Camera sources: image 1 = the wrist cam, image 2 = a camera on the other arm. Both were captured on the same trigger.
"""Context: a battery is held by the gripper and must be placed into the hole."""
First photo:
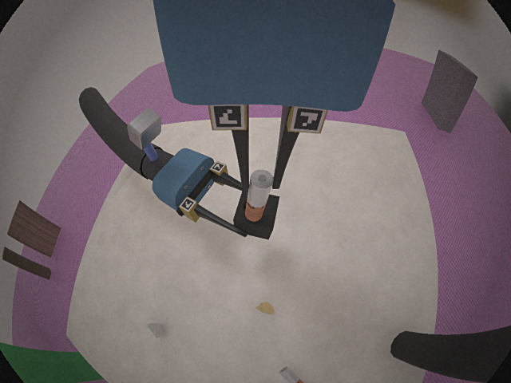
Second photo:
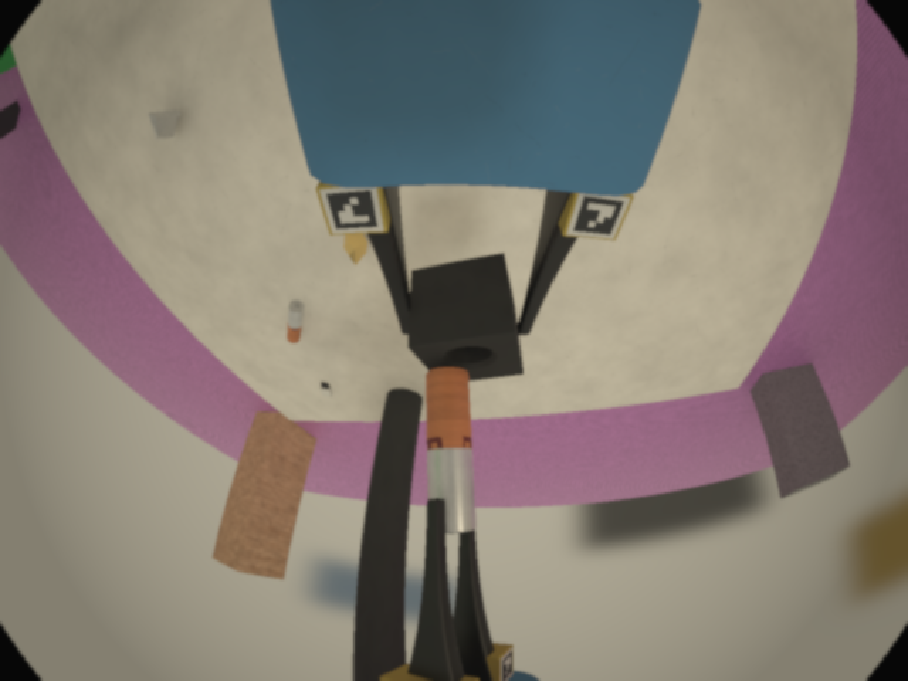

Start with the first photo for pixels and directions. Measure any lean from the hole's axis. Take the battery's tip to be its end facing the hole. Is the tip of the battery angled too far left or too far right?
Too far left
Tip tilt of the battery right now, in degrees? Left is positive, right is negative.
+3°
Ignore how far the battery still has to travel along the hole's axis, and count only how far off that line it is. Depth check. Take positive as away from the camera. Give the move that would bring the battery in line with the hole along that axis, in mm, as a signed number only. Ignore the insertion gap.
+11
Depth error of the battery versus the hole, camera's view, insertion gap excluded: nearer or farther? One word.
nearer
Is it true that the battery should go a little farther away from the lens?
Yes
